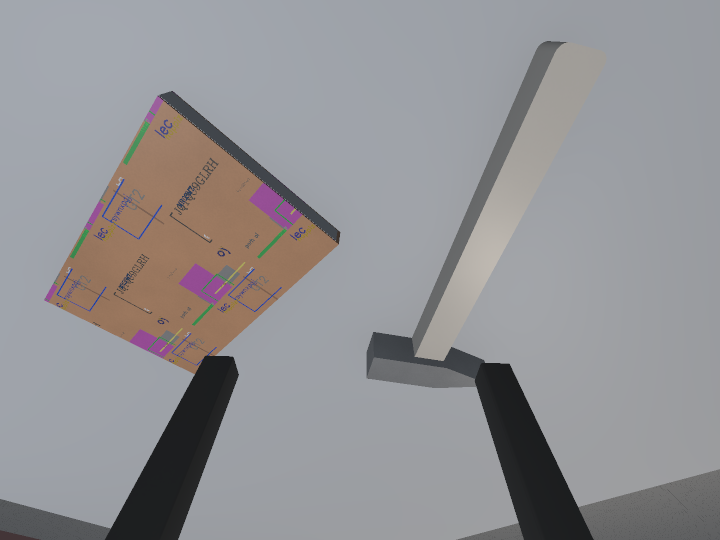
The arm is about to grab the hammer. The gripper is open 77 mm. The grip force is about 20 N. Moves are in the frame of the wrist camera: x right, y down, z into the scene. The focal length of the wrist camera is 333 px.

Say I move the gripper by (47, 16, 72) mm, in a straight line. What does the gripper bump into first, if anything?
Nothing

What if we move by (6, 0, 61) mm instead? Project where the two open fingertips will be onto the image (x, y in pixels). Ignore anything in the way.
(293, 331) and (446, 335)

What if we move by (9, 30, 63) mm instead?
(299, 389) and (451, 393)
